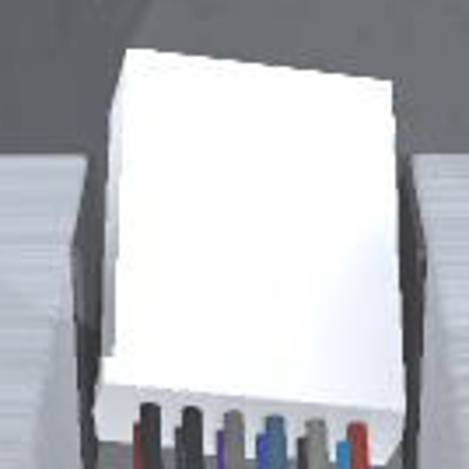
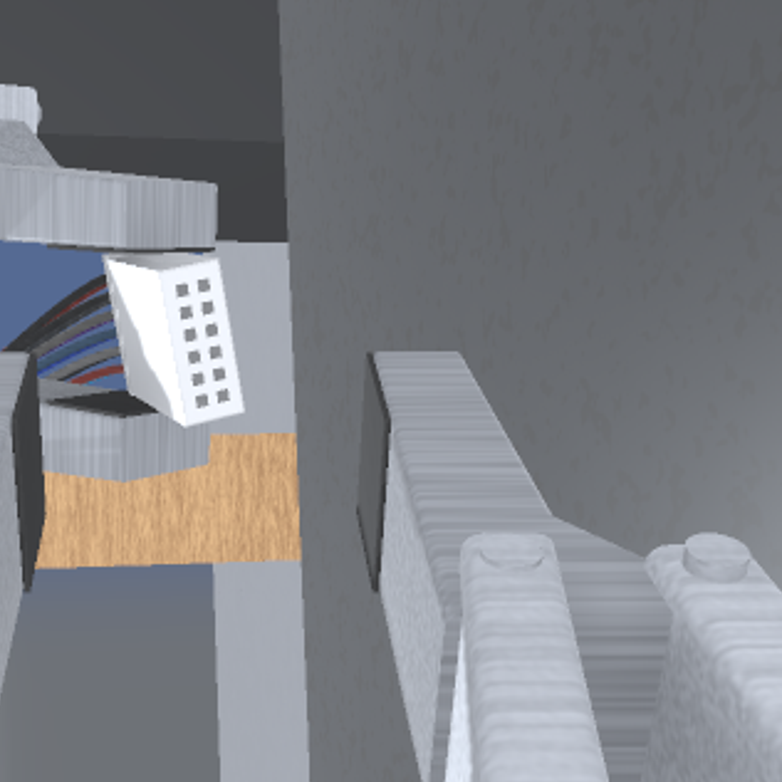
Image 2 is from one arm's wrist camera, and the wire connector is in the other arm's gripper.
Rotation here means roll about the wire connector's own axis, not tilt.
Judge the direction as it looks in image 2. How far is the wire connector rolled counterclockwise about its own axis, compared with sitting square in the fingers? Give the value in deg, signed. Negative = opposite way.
12

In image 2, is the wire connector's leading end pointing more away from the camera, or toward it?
toward

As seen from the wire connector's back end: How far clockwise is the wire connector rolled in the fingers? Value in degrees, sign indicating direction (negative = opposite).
12

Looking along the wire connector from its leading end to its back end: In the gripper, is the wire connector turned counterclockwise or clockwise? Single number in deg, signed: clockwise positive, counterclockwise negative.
-12

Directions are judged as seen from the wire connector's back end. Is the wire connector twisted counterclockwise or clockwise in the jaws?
clockwise
